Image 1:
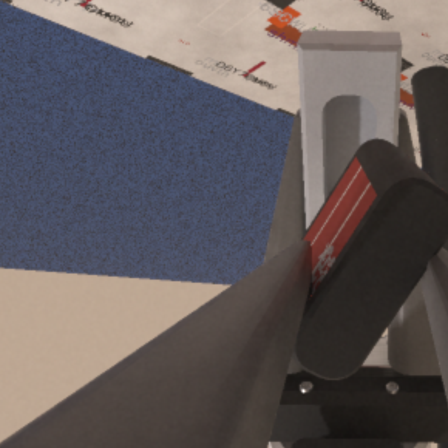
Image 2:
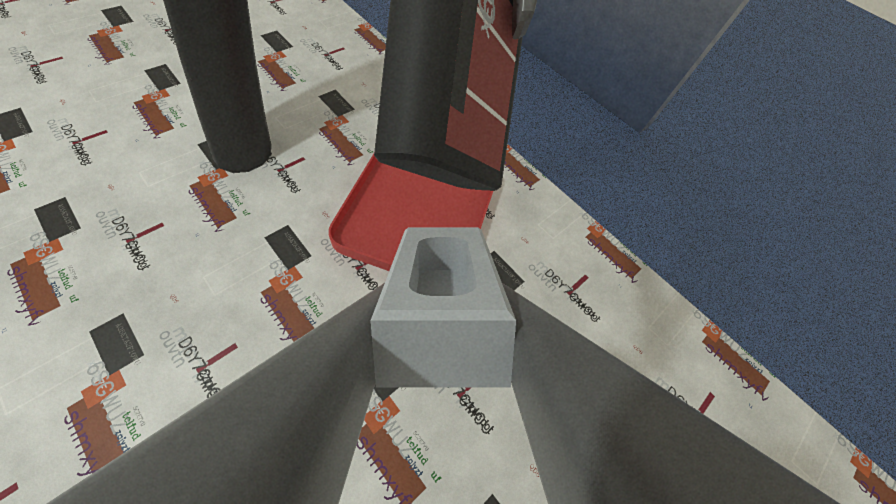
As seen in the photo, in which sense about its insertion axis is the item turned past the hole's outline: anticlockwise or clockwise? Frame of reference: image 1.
clockwise
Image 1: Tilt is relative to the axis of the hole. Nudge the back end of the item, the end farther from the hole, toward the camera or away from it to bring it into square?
Away from it
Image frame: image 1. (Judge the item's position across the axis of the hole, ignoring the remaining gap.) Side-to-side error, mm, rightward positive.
1 mm
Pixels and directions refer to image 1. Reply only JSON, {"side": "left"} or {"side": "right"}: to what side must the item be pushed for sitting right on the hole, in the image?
{"side": "left"}
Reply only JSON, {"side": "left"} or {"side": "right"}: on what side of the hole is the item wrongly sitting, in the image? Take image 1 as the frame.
{"side": "right"}
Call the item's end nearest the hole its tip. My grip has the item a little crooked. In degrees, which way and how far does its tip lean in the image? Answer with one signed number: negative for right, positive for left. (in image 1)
6°
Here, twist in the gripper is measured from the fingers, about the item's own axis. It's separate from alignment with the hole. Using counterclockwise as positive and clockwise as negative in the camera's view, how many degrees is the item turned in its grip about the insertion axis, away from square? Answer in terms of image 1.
-32°
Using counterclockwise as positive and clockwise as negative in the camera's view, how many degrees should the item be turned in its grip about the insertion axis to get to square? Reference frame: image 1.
+32°
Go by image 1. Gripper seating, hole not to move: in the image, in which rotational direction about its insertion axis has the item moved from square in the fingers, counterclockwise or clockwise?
Clockwise
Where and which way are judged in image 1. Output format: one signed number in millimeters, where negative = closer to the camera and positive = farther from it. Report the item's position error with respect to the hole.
3
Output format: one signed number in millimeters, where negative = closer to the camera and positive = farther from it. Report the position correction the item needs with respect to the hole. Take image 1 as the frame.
-3
